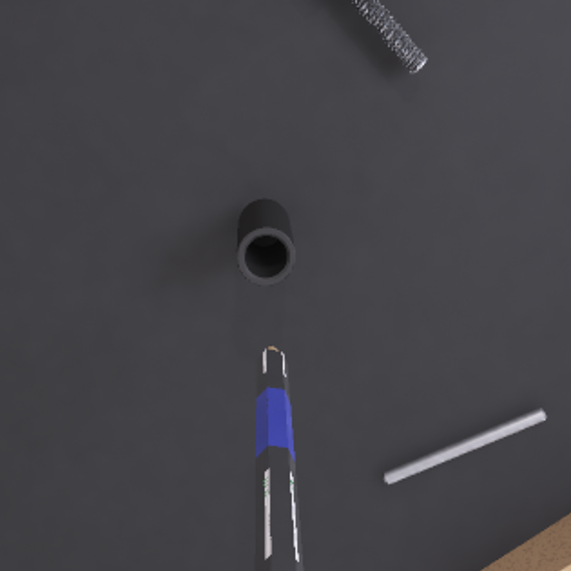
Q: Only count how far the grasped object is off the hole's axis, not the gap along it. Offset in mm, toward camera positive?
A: -17 mm
